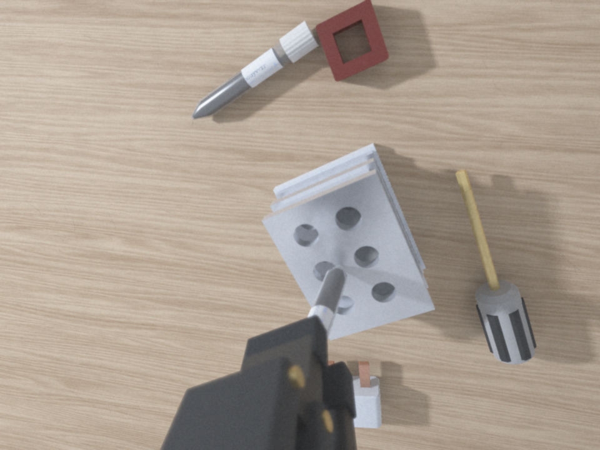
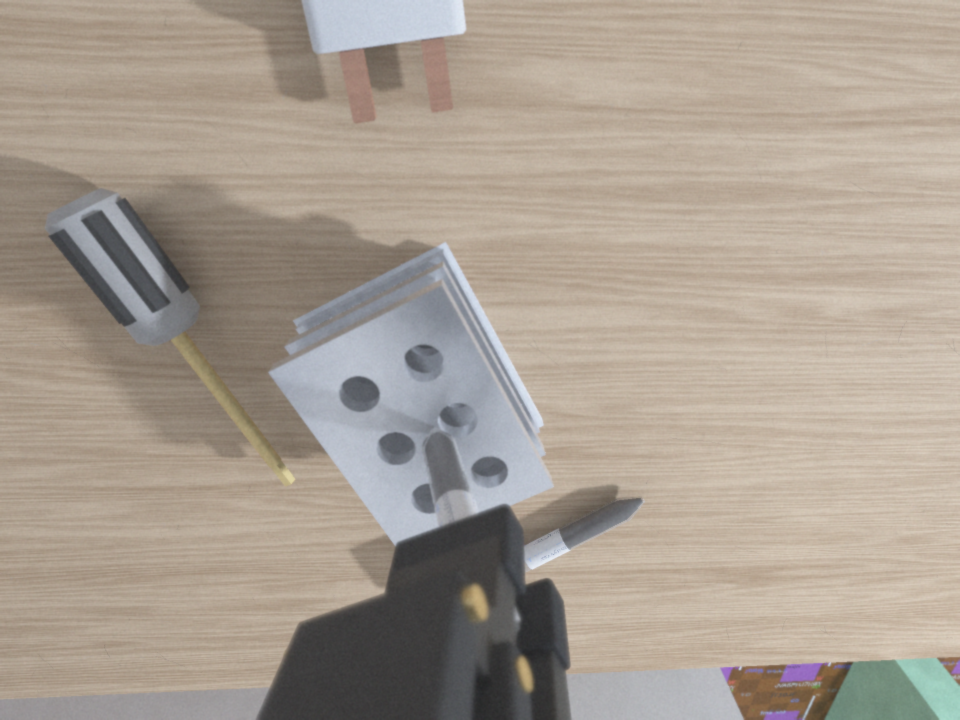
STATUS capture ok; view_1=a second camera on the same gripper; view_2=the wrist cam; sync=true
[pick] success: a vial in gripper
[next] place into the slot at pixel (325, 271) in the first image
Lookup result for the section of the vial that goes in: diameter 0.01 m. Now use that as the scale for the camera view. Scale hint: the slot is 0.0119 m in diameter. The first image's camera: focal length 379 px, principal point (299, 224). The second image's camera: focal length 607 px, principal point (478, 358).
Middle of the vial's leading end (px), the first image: (340, 267)
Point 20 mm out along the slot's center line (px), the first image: (322, 296)
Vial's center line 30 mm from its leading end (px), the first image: (326, 304)
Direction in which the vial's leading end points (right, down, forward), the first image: [0.29, -0.42, 0.86]
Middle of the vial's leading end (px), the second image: (434, 431)
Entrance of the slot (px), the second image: (457, 420)
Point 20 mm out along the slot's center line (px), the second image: (458, 457)
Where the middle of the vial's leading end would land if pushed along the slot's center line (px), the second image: (434, 430)
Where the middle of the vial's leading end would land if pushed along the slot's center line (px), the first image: (340, 266)
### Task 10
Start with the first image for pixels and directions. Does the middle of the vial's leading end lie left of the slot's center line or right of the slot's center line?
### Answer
Right
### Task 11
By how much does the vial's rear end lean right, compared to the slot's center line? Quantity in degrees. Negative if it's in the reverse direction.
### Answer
-9.2
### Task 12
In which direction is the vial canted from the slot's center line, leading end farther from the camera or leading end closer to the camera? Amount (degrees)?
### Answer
Closer, 1.0 degrees
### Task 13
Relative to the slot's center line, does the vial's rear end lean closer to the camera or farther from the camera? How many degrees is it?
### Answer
Farther, 1.0 degrees
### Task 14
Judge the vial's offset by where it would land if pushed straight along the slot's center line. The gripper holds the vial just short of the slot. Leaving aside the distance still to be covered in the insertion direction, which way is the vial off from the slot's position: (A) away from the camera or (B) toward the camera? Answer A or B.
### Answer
B
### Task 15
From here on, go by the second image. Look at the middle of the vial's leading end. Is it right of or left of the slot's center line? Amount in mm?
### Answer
Left, 7 mm
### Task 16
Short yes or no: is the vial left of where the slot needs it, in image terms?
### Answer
Yes
